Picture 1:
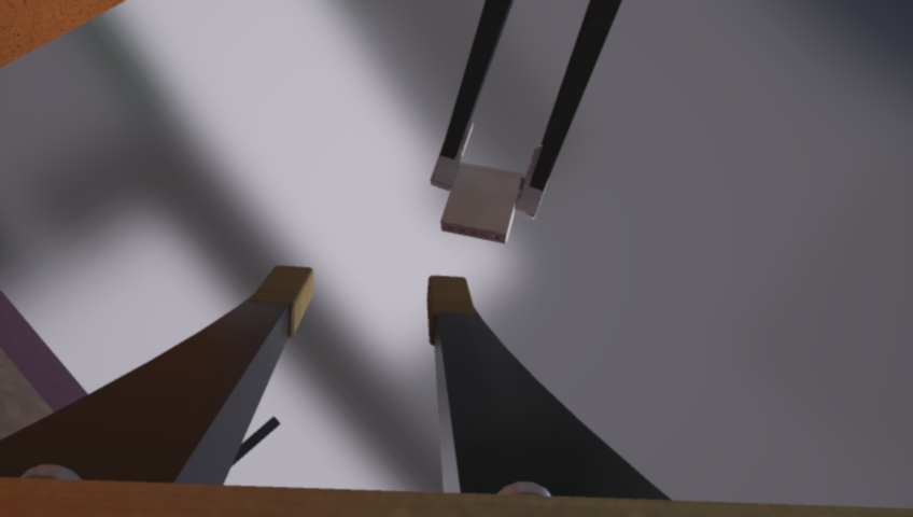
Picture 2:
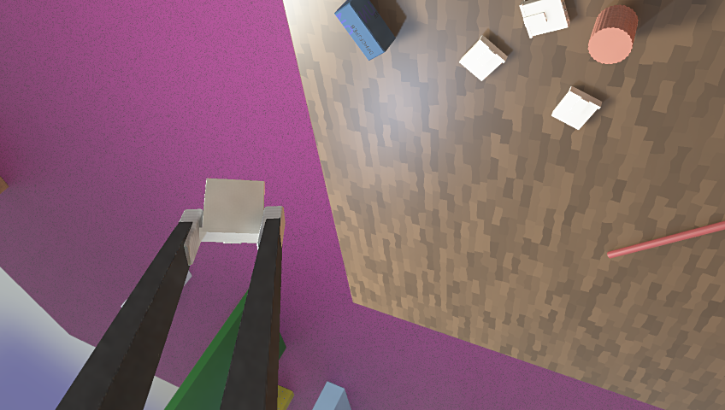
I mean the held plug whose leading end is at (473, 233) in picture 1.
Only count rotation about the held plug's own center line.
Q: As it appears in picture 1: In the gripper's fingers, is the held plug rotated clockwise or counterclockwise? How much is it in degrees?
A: 12° counterclockwise
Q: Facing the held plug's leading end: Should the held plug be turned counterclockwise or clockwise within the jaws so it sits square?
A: clockwise
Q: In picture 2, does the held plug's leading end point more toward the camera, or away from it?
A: away
